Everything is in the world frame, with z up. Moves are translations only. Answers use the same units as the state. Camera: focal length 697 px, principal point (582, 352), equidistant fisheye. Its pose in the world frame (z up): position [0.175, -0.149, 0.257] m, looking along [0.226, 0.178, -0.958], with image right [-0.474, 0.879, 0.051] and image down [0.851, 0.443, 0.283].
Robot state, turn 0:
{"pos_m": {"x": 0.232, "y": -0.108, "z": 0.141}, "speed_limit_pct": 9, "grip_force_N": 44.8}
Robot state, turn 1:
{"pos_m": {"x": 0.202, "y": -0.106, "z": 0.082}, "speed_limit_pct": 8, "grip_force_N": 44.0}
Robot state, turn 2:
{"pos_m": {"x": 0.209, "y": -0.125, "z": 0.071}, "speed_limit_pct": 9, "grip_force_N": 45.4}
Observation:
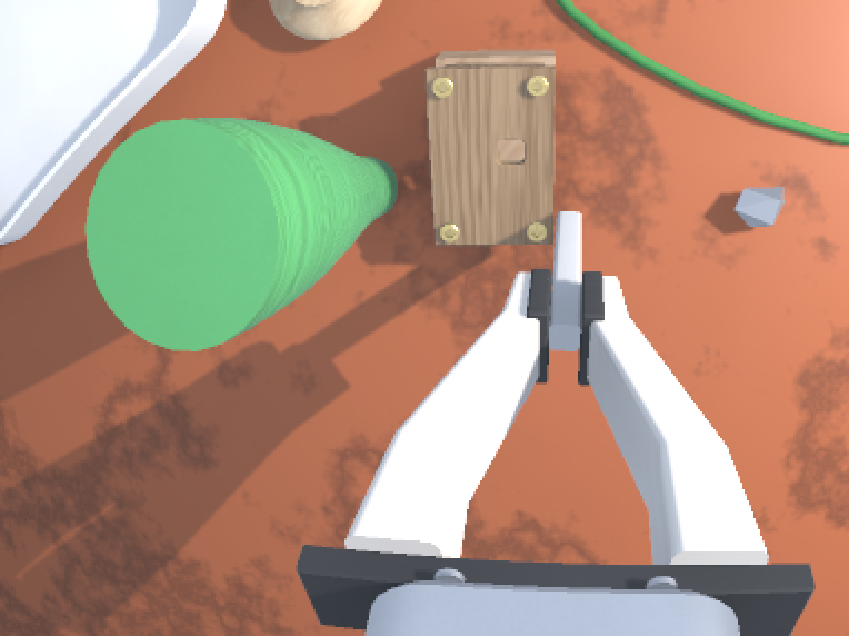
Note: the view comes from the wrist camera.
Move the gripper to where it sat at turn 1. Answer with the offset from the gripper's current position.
{"x": -0.007, "y": 0.019, "z": 0.011}
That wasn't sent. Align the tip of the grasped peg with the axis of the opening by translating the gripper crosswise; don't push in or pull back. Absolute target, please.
{"x": 0.198, "y": -0.153, "z": 0.078}
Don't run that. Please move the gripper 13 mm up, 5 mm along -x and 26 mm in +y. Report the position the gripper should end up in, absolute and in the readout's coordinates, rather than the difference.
{"x": 0.204, "y": -0.099, "z": 0.084}
